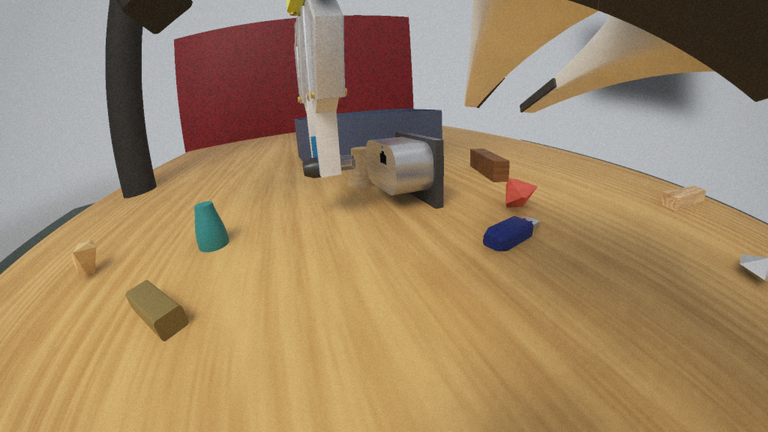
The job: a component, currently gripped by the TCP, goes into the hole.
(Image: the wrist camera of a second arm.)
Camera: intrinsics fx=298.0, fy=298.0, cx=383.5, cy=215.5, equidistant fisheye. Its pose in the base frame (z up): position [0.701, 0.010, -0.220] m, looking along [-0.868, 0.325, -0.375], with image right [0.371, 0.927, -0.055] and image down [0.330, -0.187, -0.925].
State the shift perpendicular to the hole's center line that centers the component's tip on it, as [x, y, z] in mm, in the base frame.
[-1.0, 0.0, -0.3]
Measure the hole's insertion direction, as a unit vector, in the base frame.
[0.00, 1.00, 0.00]
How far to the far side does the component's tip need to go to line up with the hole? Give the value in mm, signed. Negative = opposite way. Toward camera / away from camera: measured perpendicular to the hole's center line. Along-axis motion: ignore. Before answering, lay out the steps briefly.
Tip at (353, 162), hole at (383, 158)
Gap along the axis ≈ 22.6 mm
Pushed straight in, it lands at (383, 158)
Its miss has a component of 0.5 px to the near side
Scale that way ≈ 0.49 px/mm
Offset = 0.5 / 0.49 = 1.0 mm
Final answer: 1.0
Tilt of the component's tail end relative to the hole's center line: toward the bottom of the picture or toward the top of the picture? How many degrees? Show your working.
Tip at (353, 162)
30 mm back along its center line: (310, 168)
If it were straight, that would be at (310, 169)
The difference has a component of 1.1 px toward the top of the picture
At about 1.48 px/mm, that's 1.1 / 1.48 = 0.7 mm
Its tail end leans asin(0.7 / 30) = 1° that way, so its tip points toward the bottom of the picture
Final answer: 1° up
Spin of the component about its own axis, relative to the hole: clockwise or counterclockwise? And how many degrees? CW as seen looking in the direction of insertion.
Hard to tell from this view: probably between 23° clockwise and 5° counterclockwise. I'd look again from closer, or from another side.
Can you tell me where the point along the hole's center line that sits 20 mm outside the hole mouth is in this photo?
(356, 162)
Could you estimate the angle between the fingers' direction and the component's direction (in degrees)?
89
